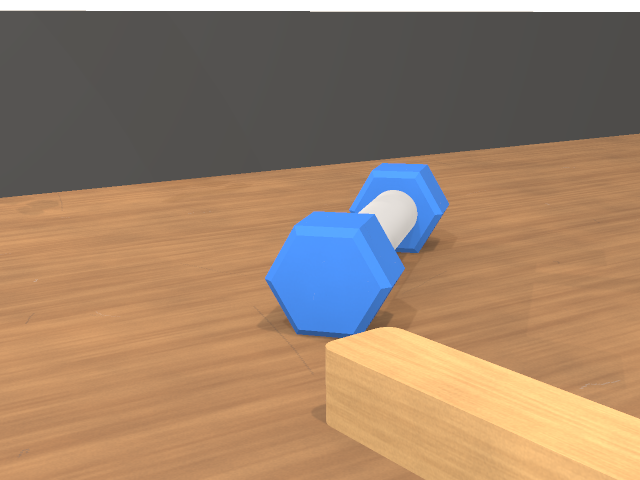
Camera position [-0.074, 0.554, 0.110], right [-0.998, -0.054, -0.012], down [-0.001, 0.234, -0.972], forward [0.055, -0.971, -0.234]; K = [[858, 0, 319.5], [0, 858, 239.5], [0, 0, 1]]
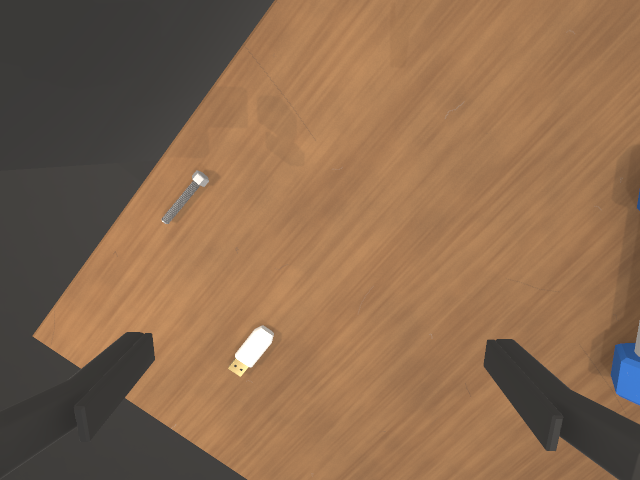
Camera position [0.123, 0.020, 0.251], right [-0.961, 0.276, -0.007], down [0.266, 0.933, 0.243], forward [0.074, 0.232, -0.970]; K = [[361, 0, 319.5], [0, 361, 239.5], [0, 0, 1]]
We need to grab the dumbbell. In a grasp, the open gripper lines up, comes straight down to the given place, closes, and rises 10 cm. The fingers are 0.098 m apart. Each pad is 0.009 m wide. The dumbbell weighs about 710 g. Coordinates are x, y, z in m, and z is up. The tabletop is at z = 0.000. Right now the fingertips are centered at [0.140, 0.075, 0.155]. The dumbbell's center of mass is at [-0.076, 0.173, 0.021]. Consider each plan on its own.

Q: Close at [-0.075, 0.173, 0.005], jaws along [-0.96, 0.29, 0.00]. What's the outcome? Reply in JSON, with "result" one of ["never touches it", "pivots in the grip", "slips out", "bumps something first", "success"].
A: {"result": "success"}

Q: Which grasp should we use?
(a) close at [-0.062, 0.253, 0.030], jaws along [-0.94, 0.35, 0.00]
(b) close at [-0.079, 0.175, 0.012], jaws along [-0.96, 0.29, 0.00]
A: (b)

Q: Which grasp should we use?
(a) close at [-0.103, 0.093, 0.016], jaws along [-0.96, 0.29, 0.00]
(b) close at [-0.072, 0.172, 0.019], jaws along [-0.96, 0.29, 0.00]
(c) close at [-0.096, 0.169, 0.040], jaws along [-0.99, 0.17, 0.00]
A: (b)

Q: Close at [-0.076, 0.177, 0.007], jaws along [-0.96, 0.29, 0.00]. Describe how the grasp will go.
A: It's held firmly, and lifts cleanly.

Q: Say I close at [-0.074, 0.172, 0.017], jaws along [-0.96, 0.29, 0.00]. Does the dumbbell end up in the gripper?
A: Yes
